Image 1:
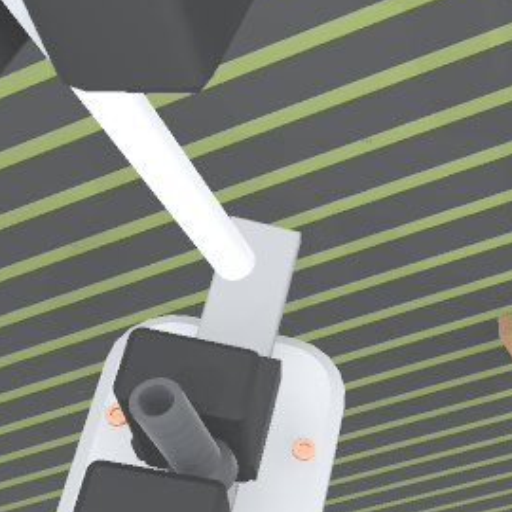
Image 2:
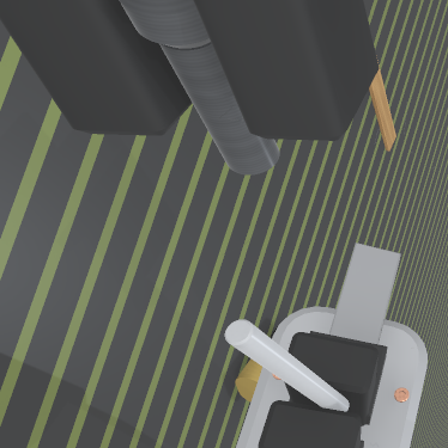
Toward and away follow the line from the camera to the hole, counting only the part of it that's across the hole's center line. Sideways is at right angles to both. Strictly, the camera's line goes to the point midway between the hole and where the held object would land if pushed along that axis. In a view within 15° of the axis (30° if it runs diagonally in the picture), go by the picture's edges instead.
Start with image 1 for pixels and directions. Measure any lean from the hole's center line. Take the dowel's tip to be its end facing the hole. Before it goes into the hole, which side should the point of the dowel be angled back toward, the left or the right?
It should be angled back toward the left.

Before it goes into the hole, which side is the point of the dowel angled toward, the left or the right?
It's angled toward the right.

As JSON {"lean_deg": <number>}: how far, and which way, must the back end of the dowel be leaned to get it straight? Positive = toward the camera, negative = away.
{"lean_deg": -2}

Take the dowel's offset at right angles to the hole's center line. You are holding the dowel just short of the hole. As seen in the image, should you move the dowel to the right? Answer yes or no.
No
